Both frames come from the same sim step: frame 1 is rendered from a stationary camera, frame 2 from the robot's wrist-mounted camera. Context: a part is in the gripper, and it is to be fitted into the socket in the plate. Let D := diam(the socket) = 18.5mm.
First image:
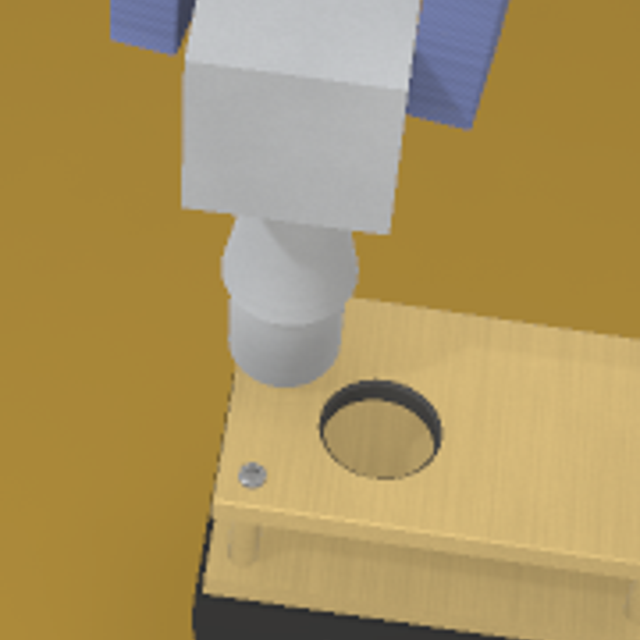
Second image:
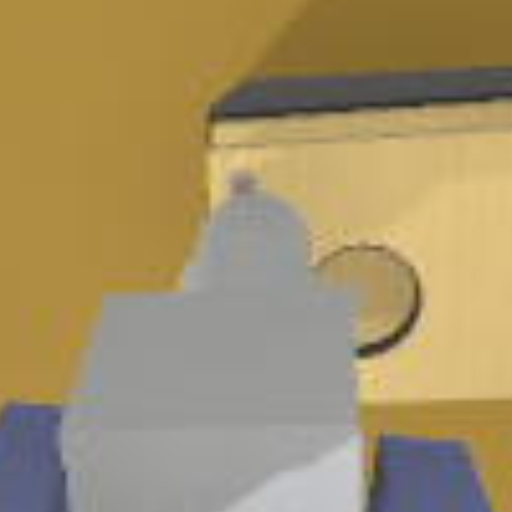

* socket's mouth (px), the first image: x=380, y=428
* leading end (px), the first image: x=284, y=342
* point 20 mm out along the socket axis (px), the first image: x=394, y=351
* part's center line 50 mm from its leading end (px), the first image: x=298, y=160
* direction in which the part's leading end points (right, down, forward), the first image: [-0.09, 0.58, 0.81]
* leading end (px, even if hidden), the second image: x=253, y=244
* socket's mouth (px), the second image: x=361, y=302
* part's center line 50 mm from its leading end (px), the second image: x=237, y=386
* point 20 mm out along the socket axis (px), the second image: x=368, y=342
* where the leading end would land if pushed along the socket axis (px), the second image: x=254, y=239
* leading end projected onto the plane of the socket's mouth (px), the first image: x=282, y=355
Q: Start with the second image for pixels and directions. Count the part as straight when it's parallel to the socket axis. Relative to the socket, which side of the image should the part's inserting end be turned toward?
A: Left
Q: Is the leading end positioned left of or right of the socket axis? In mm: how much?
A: left, 17.2 mm
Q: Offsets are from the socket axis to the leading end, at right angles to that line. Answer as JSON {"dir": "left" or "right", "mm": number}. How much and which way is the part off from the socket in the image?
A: {"dir": "left", "mm": 17.2}
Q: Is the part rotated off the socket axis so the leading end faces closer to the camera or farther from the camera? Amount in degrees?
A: closer, 6°
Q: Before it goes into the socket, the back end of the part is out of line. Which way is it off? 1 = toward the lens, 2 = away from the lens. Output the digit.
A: 2
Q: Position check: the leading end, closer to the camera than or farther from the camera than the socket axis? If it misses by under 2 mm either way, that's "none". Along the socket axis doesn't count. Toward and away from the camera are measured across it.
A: closer
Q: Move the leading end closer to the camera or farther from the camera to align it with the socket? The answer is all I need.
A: farther
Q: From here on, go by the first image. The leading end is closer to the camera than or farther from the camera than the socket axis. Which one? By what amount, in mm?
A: farther, 11.8 mm
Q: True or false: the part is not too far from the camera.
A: False
